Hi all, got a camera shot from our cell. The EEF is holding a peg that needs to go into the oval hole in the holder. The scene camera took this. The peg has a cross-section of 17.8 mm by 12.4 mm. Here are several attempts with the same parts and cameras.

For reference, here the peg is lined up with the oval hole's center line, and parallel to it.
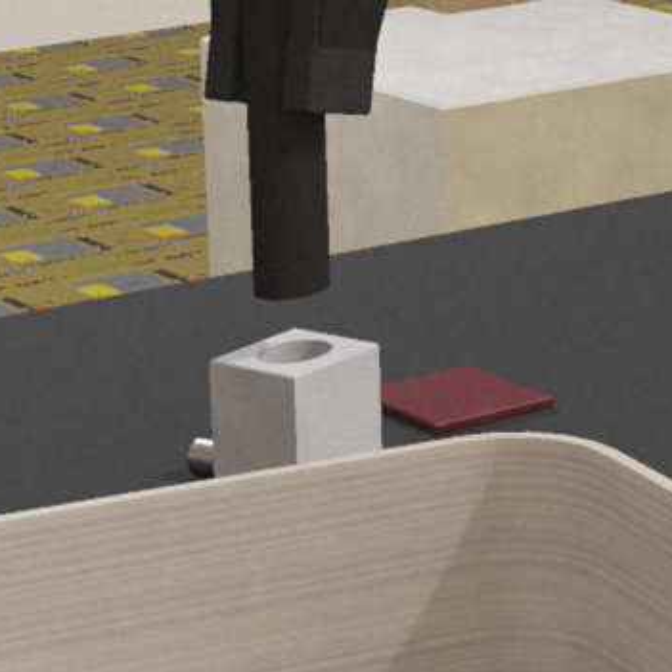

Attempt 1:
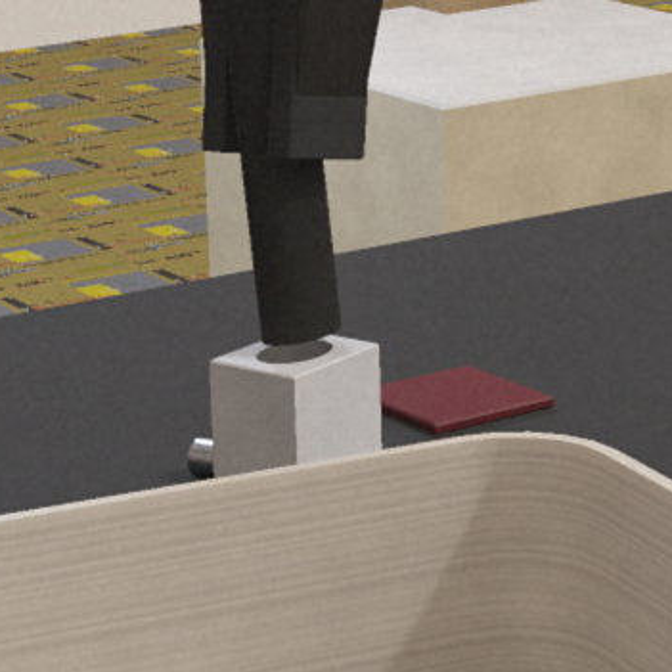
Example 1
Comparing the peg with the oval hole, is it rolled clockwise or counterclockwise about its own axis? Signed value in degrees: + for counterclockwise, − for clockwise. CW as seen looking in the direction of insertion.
-9
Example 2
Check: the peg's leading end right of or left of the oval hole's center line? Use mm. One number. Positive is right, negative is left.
1.6
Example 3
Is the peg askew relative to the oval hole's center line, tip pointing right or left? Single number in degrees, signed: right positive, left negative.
4
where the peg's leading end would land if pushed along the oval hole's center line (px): (302, 346)
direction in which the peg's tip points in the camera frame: [0.12, 0.95, 0.29]

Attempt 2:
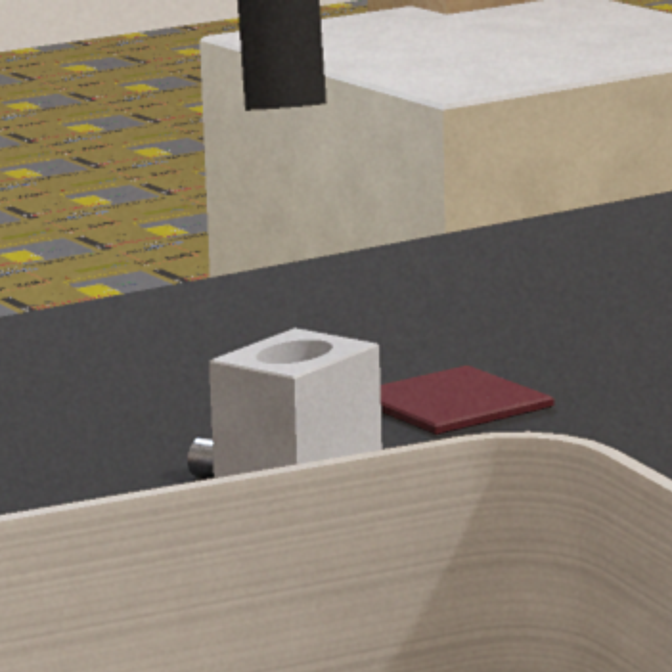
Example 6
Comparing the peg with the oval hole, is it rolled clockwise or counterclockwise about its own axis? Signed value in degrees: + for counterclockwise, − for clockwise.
-7
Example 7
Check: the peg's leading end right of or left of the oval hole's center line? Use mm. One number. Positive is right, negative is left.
0.0
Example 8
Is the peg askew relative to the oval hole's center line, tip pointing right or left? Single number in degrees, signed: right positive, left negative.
2
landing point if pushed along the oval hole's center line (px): (294, 351)
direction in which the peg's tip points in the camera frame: [0.07, 0.99, 0.14]
